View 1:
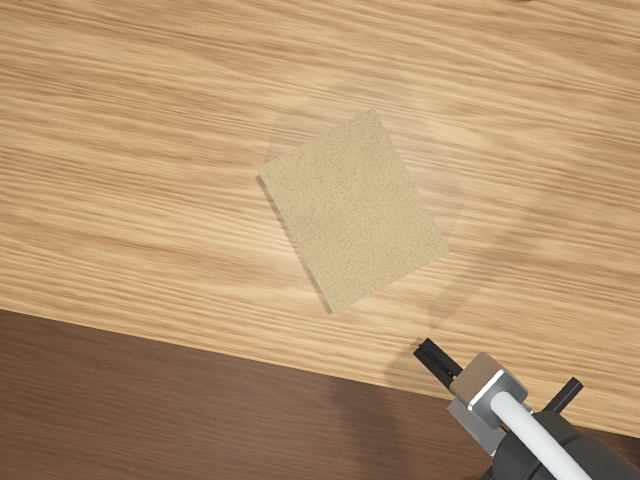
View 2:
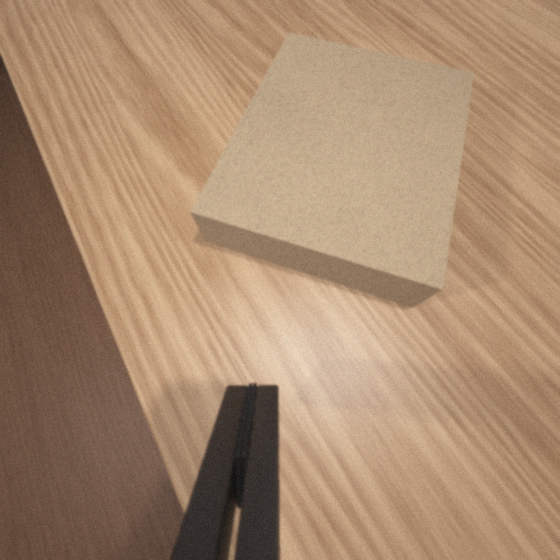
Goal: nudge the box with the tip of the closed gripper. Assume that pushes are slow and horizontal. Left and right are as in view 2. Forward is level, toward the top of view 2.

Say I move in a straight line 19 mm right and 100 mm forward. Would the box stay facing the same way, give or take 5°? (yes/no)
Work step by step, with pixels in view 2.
The push goes from (253, 401) to (296, 193).
In view 2, it goes mostly up.
The center of mass is at (343, 154). Projected to the push's height, it's at (345, 147).
The push's line passes left of the center of mass.
Pushing up, left of the center of mass, turns it clockwise.
Answer: no

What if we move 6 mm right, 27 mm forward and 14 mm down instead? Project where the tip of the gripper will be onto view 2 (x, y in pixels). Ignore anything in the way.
(270, 338)

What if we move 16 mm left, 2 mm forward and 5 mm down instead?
(214, 397)

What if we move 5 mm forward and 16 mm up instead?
(249, 388)

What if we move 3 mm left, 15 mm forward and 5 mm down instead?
(249, 362)
